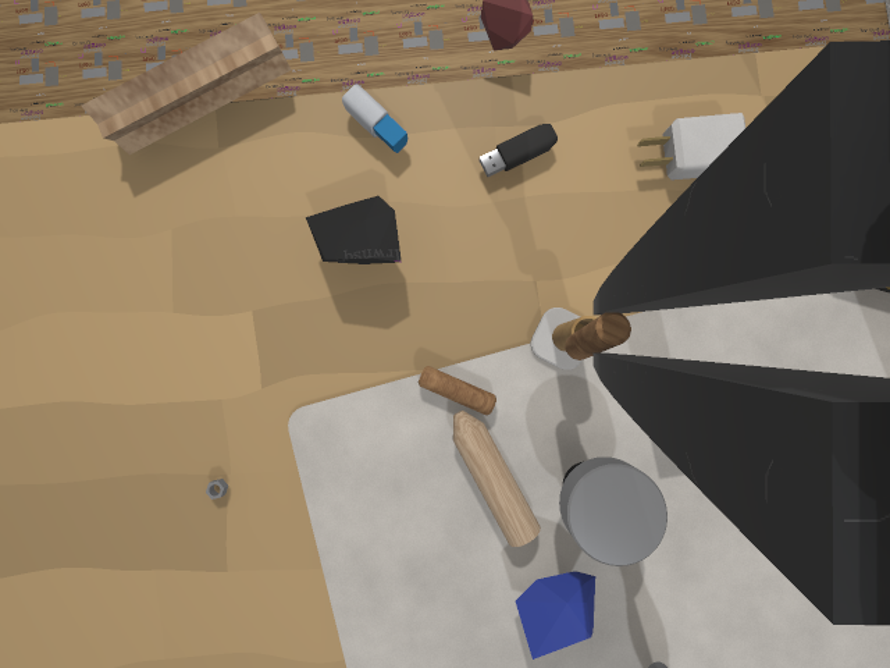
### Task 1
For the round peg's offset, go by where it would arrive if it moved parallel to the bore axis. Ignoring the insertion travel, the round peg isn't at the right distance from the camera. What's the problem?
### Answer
It's too close to the camera.
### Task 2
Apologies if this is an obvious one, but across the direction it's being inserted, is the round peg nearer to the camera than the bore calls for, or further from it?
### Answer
nearer
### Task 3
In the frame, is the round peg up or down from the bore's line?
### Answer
It's down from the line in the frame.
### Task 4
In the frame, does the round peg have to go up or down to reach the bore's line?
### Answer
It has to go up in the frame.
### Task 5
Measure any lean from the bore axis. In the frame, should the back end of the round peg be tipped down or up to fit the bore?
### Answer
down
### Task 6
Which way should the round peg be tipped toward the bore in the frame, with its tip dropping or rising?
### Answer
rising
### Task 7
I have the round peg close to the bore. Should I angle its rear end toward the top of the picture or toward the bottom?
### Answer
Bottom
